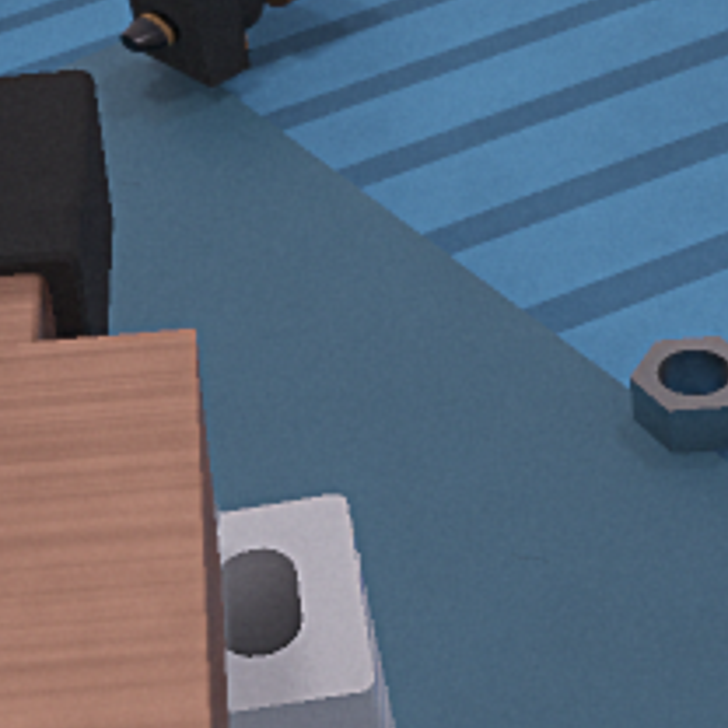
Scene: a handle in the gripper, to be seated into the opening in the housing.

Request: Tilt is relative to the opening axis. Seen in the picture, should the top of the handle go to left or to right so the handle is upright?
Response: right
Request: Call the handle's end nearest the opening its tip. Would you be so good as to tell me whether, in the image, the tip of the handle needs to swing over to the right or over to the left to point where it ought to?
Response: It needs to swing 17° over to the left.
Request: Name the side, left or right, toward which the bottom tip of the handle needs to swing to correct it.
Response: left
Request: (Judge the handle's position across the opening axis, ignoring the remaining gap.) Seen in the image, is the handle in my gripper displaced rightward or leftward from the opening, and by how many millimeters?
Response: Leftward, 3.3 mm
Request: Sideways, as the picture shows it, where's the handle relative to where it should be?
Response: Too far left
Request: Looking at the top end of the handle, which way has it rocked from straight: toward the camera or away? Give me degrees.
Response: Toward the camera, 7°
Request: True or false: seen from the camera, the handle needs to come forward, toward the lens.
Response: True
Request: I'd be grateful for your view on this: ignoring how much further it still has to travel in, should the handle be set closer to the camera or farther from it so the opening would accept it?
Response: closer
